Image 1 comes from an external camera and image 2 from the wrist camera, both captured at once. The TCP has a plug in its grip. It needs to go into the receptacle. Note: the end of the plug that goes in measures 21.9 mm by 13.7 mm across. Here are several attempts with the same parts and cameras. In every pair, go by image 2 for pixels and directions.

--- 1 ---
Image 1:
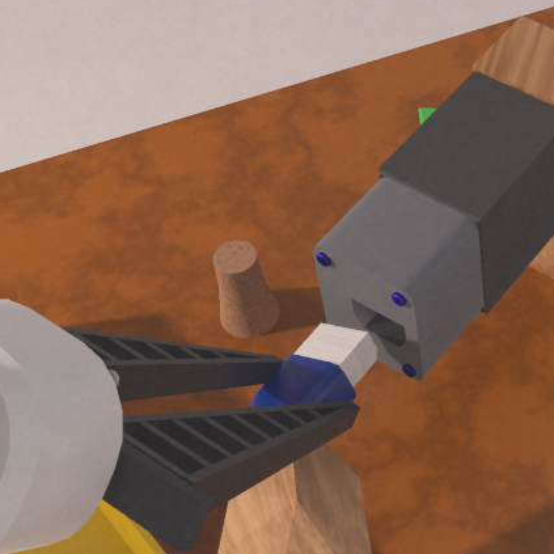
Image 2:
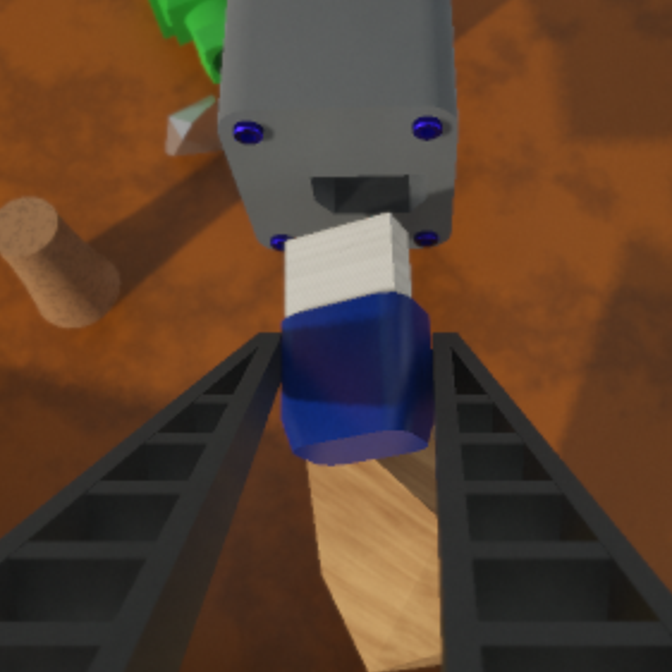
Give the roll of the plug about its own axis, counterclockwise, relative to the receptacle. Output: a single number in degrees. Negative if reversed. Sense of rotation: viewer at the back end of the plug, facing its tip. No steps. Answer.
+22

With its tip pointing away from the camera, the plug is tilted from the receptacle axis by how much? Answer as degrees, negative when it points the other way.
+2

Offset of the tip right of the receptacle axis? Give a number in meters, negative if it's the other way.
-0.0036

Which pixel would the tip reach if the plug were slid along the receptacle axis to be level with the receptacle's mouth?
(352, 195)

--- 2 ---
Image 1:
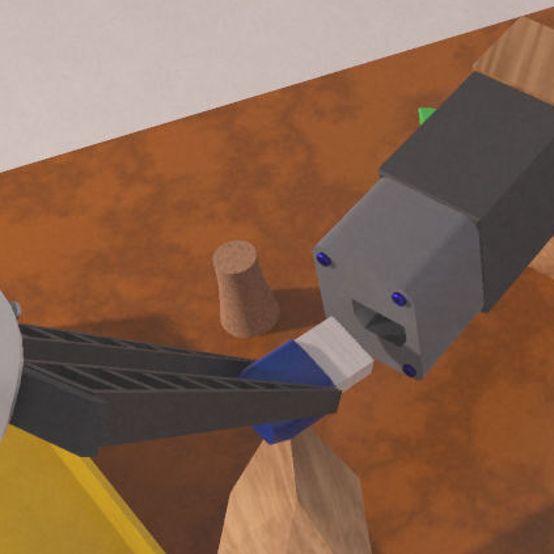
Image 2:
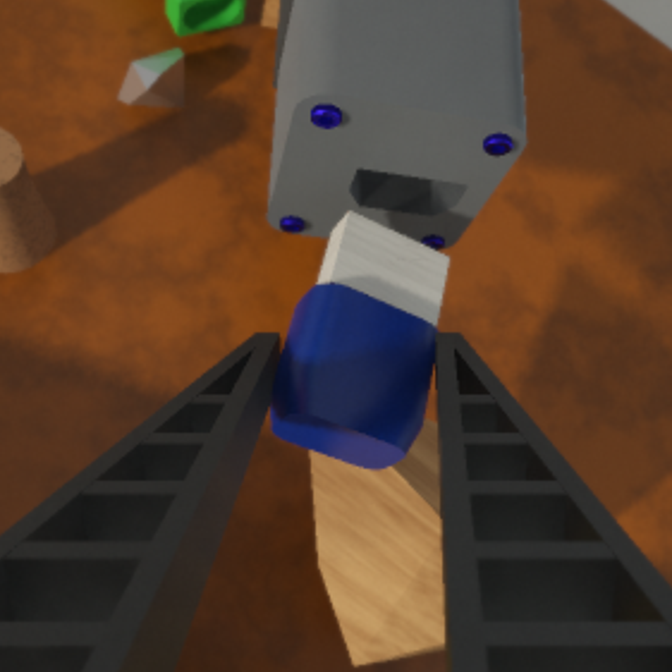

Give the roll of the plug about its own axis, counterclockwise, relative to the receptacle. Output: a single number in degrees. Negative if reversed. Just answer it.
-12

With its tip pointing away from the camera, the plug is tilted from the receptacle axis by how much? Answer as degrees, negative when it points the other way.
+8

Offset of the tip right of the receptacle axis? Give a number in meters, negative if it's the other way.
-0.0038

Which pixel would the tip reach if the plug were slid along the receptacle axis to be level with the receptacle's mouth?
(386, 197)

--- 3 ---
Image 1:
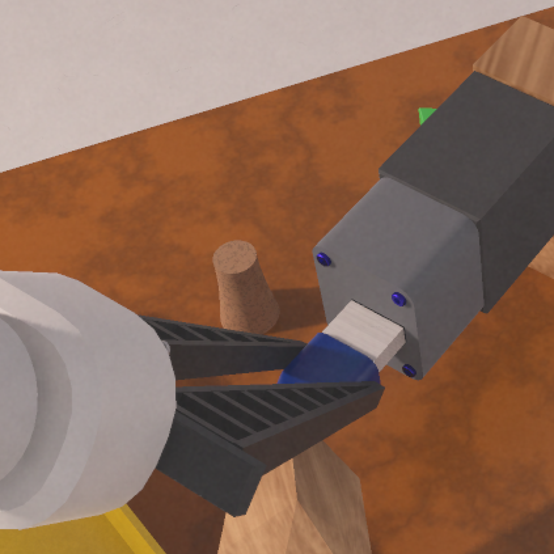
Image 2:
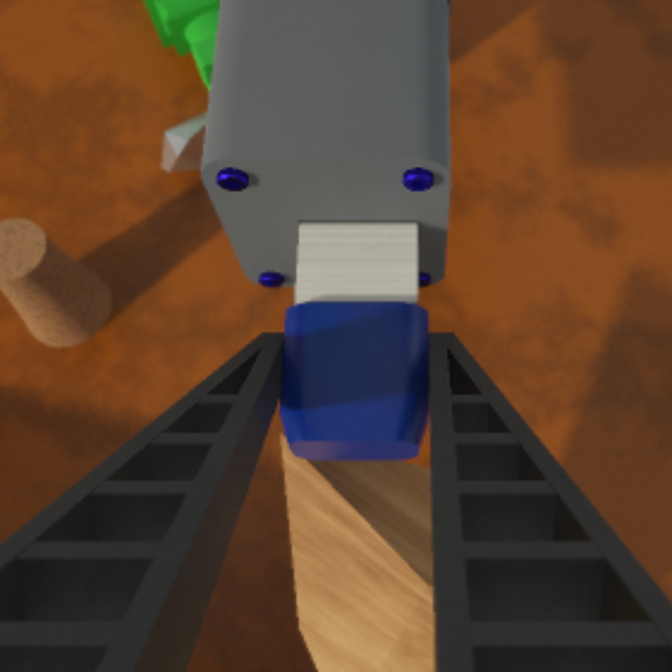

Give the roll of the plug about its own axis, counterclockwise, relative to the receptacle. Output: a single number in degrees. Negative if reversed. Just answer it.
0

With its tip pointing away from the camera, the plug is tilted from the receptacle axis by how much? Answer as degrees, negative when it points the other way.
0

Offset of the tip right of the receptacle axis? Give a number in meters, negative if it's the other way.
0.0000

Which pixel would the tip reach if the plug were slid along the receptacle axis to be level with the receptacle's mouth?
(361, 238)

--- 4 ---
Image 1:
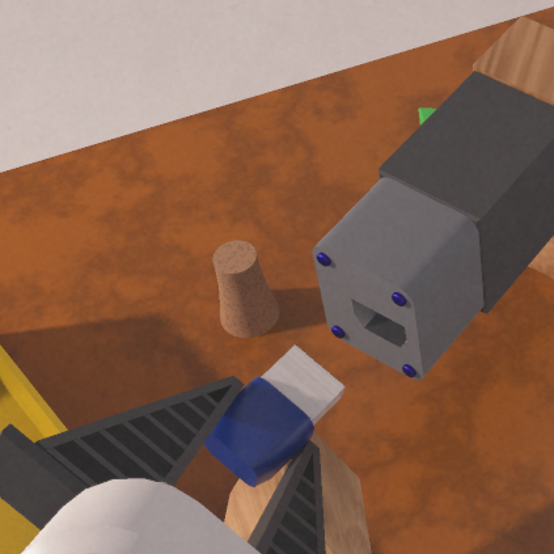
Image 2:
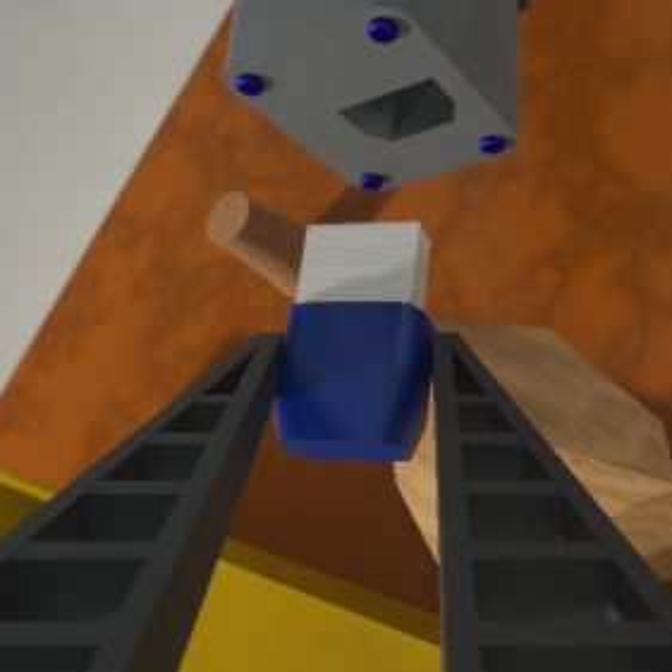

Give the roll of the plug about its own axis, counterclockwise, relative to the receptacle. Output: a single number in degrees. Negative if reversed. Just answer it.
-18

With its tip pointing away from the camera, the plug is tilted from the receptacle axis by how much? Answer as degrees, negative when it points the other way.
0

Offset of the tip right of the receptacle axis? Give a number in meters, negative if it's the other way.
-0.0041

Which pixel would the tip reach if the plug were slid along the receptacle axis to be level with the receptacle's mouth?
(382, 122)

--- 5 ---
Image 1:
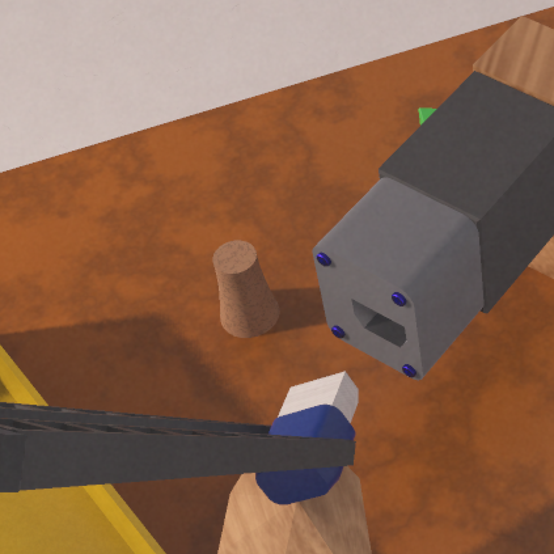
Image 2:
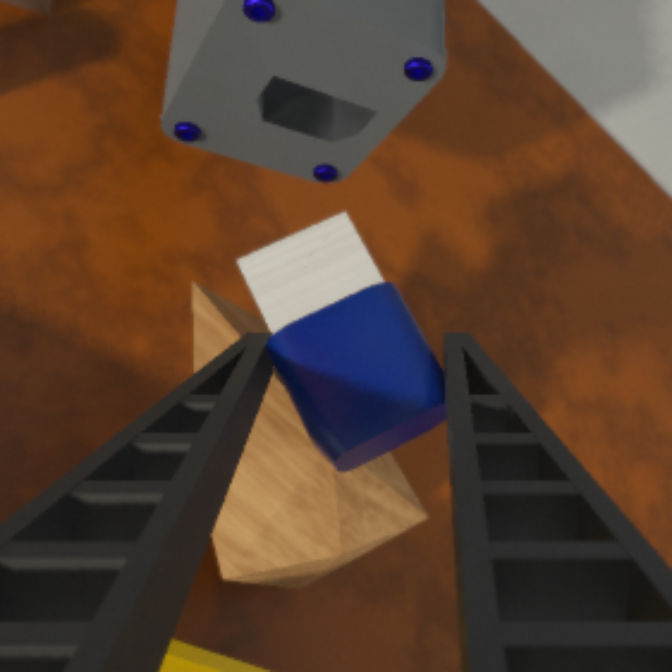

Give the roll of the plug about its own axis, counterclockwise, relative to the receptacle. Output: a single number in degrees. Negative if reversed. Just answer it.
+31

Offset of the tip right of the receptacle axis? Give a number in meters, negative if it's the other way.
-0.0018

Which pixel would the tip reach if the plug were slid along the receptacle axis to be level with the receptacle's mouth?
(302, 126)
